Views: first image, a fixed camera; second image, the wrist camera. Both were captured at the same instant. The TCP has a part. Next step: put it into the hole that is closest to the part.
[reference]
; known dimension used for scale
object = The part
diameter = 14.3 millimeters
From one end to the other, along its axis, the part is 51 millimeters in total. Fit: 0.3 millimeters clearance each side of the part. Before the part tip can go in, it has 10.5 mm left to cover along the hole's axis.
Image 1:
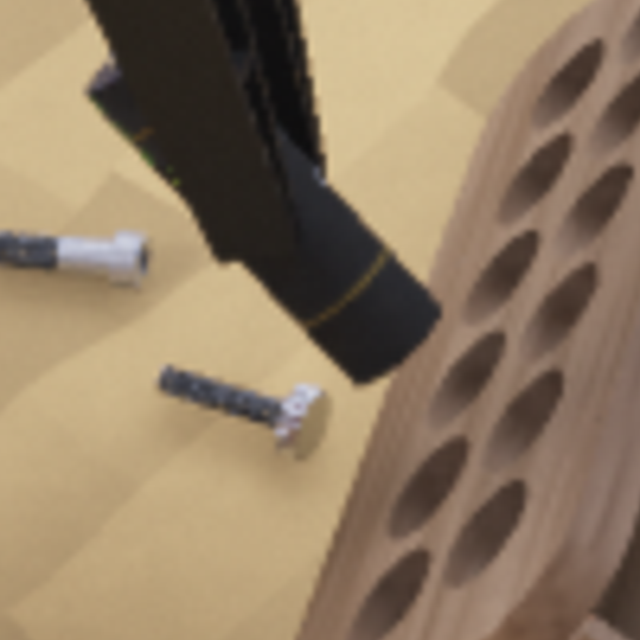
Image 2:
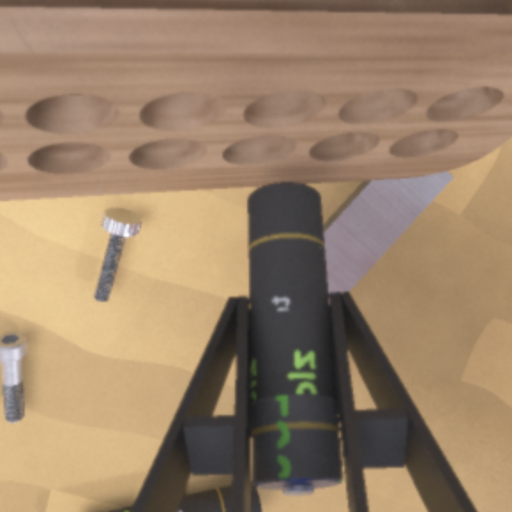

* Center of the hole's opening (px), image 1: [465, 380]
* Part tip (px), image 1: [399, 347]
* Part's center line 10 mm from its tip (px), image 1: [346, 289]
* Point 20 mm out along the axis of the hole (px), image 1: [341, 288]
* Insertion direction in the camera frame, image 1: [0.71, 0.62, 0.33]
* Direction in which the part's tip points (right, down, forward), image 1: [0.61, 0.75, 0.25]
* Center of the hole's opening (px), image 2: [259, 150]
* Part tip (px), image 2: [284, 197]
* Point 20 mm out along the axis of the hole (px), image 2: [275, 248]
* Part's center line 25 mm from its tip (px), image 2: [290, 326]
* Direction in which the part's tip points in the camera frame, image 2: [-0.03, -0.84, 0.54]
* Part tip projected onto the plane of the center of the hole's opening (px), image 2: [275, 148]
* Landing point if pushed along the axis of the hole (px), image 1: [463, 395]

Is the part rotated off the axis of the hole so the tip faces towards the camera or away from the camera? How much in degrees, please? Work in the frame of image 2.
Away, 8°

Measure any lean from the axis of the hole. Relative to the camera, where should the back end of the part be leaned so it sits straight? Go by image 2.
Away from the camera

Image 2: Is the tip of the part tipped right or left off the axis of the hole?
Right

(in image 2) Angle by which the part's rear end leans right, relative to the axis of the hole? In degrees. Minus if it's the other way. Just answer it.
-6

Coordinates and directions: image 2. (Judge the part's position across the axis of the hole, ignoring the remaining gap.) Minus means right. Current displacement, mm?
-3 mm
